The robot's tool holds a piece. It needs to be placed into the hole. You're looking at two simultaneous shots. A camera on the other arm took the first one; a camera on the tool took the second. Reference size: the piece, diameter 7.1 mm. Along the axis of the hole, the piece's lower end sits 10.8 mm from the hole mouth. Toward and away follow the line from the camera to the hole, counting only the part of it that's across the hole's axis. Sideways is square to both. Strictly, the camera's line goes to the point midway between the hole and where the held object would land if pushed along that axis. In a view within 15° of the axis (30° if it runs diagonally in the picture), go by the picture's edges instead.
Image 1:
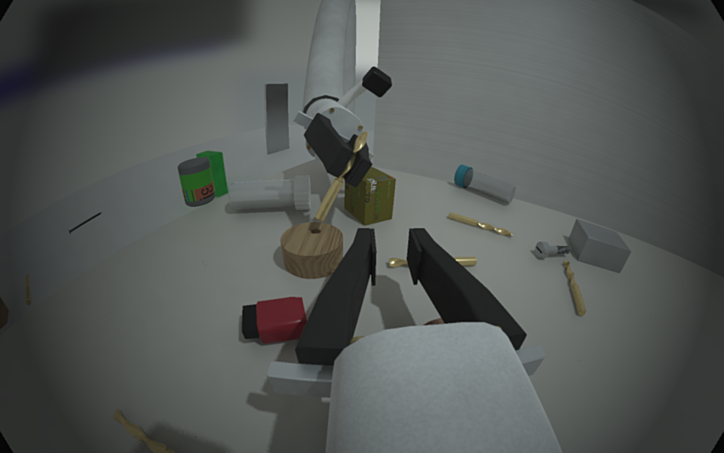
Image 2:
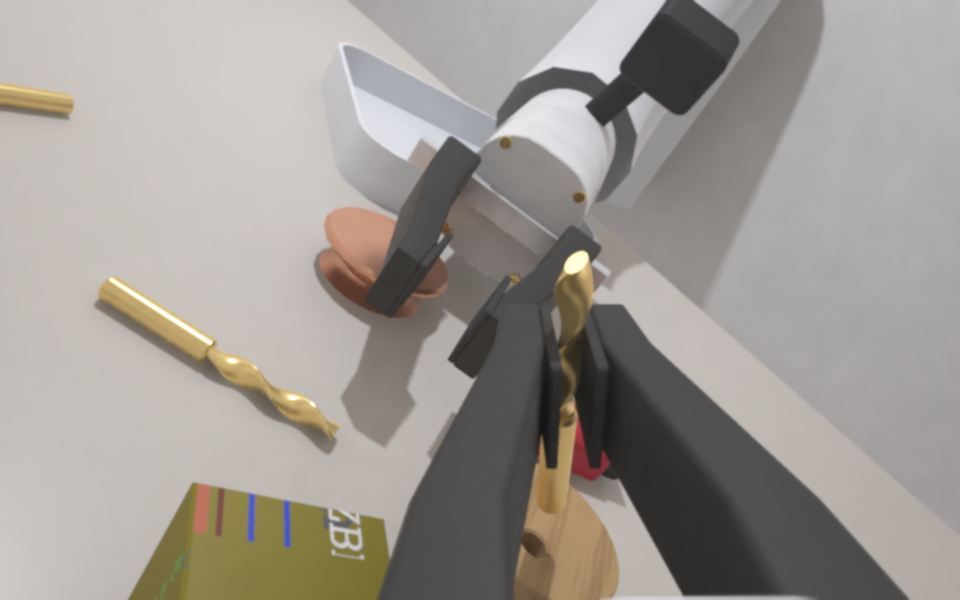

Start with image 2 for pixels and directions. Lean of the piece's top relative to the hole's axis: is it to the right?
No
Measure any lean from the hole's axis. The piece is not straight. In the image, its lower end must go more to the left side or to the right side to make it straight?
left
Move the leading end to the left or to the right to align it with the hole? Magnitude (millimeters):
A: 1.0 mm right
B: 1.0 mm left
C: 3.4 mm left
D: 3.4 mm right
D
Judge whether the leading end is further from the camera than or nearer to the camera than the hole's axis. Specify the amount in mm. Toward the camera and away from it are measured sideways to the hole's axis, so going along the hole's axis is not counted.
Further, 1.1 mm
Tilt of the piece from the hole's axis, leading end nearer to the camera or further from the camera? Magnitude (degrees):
Further, 27°
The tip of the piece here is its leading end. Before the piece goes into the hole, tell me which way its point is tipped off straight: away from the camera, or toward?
Away
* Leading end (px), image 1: (318, 219)
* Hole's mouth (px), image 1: (315, 230)
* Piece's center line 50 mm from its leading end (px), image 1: (352, 157)
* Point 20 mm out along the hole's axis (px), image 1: (314, 206)
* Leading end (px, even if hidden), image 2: (551, 502)
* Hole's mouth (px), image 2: (534, 543)
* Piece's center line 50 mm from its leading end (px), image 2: (567, 347)
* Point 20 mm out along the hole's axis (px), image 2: (583, 489)
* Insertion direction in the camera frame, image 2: [-0.52, 0.75, 0.41]
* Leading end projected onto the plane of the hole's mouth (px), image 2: (525, 531)
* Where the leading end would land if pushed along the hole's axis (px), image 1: (319, 232)
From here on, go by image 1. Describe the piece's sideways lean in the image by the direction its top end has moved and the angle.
Right, 30°
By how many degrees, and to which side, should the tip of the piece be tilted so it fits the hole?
30° to the right
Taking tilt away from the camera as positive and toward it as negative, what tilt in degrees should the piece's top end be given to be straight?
-15°
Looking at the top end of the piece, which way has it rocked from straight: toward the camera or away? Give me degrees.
Away from the camera, 15°
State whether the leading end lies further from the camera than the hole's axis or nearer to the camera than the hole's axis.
Nearer
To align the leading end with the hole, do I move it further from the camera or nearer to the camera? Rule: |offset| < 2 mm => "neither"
Further
